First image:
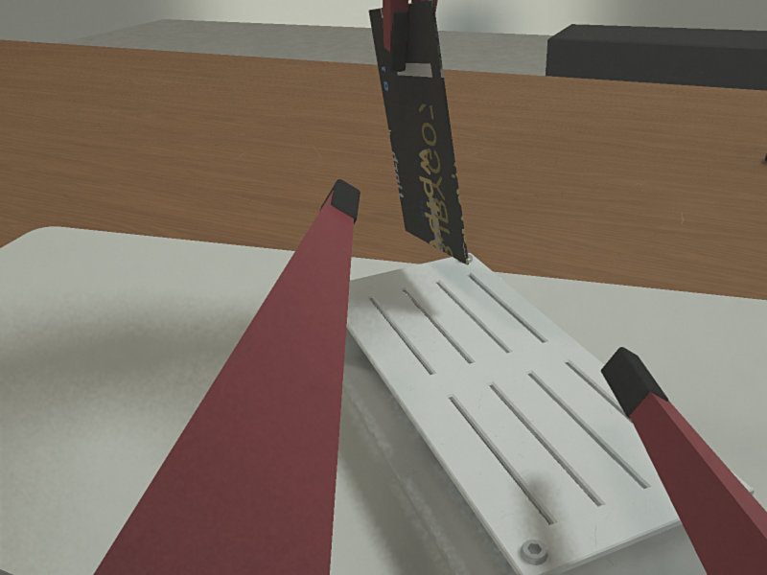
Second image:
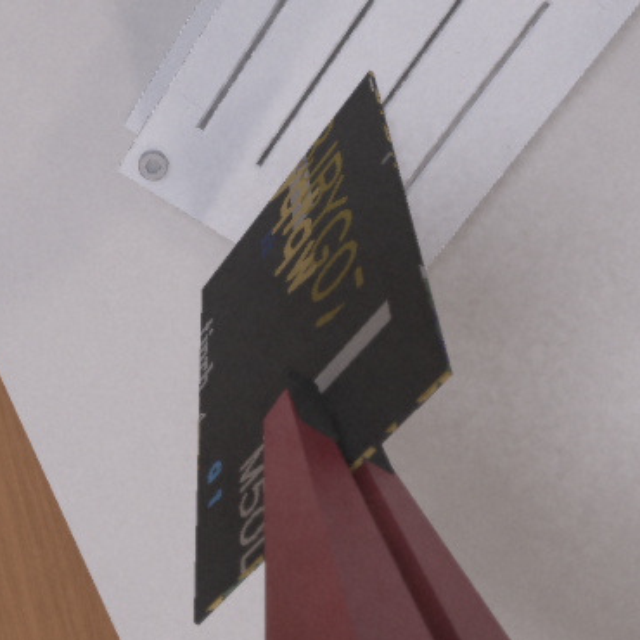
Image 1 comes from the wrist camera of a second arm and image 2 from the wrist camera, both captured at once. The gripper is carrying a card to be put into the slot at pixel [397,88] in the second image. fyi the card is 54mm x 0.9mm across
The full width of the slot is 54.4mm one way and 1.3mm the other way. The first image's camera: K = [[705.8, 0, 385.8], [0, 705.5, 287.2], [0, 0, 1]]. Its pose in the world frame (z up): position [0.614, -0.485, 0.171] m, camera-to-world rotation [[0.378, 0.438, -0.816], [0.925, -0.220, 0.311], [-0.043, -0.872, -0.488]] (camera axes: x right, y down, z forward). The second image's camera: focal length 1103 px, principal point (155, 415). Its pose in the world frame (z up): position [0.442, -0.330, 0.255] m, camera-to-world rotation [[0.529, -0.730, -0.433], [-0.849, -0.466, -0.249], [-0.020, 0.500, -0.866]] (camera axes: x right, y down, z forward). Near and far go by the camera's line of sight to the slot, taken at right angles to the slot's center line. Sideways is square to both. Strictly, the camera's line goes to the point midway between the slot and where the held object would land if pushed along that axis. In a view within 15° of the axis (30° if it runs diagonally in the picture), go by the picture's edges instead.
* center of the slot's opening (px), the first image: (434, 322)
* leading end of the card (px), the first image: (434, 246)
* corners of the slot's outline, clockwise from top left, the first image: (403, 290), (406, 289), (471, 360), (467, 361)
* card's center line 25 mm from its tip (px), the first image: (424, 182)
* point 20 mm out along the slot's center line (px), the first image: (434, 272)
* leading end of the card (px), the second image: (281, 188)
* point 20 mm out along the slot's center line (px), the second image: (417, 115)
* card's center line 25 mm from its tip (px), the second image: (287, 259)
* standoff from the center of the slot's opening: 16.7 mm
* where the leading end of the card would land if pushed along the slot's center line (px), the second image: (274, 161)
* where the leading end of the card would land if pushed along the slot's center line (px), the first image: (434, 284)
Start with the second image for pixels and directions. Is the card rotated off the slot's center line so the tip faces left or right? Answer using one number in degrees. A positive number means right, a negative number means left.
6
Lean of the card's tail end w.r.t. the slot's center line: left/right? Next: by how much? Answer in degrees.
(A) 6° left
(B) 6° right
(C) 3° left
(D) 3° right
A
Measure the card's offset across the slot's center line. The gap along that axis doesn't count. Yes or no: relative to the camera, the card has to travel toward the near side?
Yes
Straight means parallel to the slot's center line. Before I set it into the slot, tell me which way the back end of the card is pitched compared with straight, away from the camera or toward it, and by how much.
Away from the camera by 8°
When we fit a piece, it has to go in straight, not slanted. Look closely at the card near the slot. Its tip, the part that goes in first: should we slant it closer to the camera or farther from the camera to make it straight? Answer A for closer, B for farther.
B
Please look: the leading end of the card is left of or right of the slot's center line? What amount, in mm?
27.2 mm left
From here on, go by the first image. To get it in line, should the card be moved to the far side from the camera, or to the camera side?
To the camera side, 27.3 mm.
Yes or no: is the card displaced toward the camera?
No
